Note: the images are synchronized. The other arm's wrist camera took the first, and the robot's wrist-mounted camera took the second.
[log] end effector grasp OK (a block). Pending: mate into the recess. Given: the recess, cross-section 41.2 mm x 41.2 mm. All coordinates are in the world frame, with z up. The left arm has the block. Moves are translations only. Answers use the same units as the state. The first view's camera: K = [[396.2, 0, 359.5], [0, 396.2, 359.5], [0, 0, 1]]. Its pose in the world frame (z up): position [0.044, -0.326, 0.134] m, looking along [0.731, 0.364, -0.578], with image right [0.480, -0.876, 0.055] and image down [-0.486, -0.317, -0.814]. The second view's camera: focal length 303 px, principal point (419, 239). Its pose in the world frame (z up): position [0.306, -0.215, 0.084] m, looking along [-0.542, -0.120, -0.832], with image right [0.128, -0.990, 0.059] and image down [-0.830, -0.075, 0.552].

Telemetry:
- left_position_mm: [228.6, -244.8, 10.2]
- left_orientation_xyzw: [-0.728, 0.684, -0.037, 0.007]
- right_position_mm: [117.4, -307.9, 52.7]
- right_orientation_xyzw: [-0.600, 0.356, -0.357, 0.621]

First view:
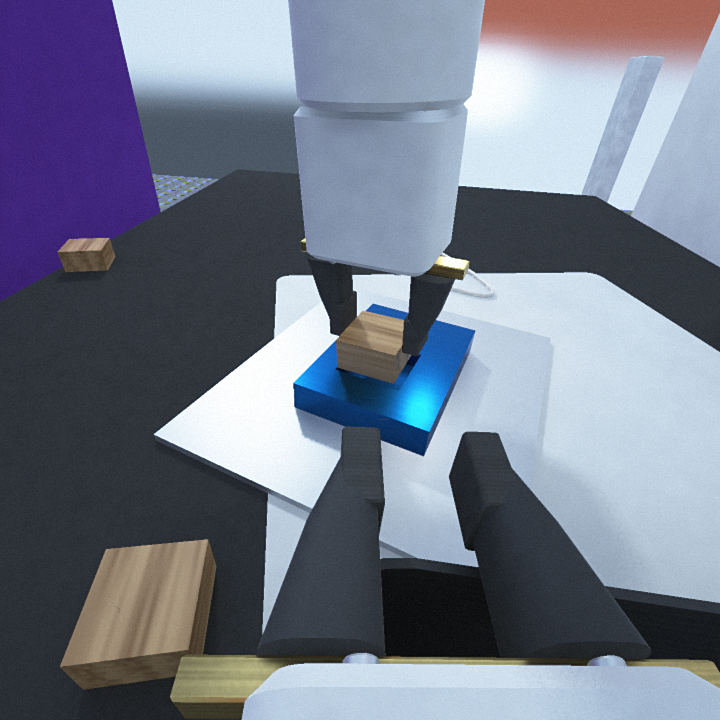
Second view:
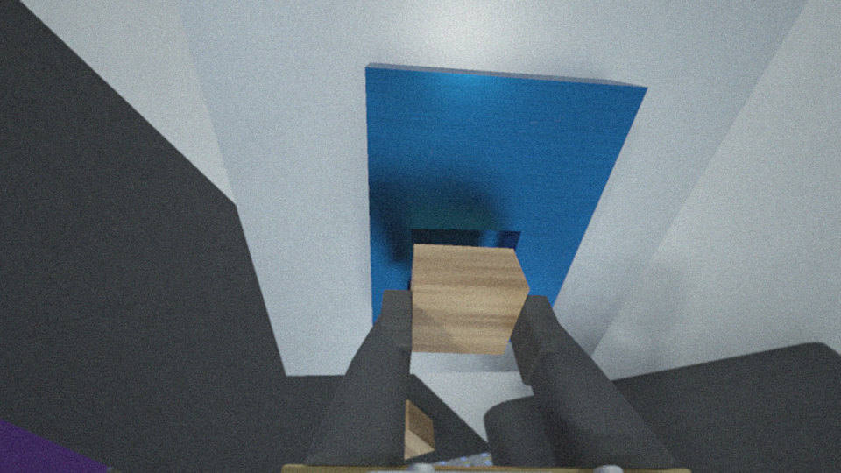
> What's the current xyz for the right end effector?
[117.4, -307.9, 52.7]

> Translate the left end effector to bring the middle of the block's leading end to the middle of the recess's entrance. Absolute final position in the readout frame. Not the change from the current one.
[230.5, -246.0, 6.9]

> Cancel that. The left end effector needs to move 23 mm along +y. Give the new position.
[228.6, -221.8, 10.2]
